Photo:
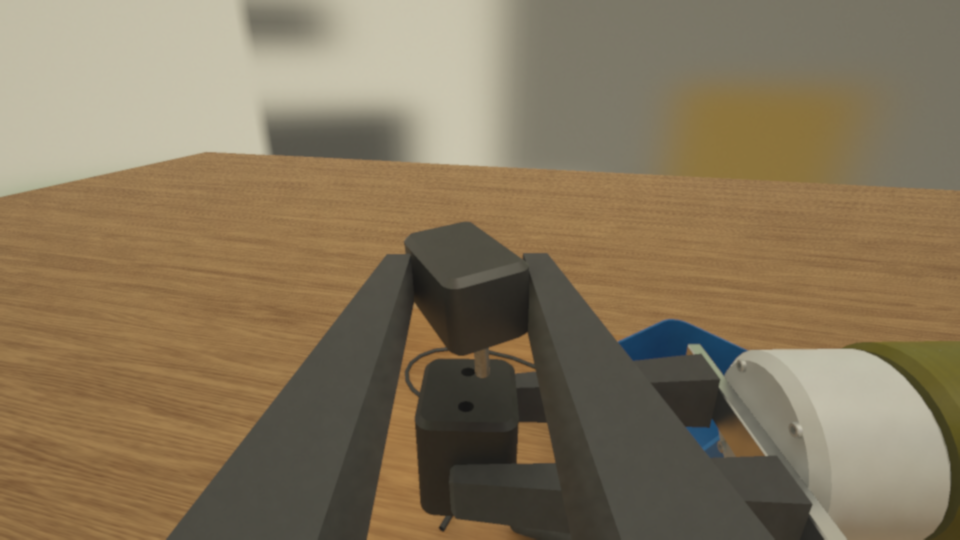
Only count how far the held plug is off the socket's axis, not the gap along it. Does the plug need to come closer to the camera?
No.

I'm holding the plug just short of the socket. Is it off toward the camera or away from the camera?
It's off toward the camera.

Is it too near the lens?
Yes

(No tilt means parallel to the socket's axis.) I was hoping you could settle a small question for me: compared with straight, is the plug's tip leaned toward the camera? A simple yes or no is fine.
No

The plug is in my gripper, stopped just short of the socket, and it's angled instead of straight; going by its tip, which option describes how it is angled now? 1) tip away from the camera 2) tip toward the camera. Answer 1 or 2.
1

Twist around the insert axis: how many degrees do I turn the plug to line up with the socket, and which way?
27°, clockwise

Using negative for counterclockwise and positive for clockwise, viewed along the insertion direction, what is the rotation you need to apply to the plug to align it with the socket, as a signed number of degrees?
+27°

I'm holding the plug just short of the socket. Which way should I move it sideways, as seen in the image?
Left.

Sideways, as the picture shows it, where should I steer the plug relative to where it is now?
Further left

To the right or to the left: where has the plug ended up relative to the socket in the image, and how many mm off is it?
To the right, 0.9 mm

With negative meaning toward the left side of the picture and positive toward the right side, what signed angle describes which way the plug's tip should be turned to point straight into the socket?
-3°

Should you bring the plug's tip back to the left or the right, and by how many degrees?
The left, 3°

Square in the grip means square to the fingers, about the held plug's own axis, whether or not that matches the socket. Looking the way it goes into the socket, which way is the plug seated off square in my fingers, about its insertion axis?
Counterclockwise
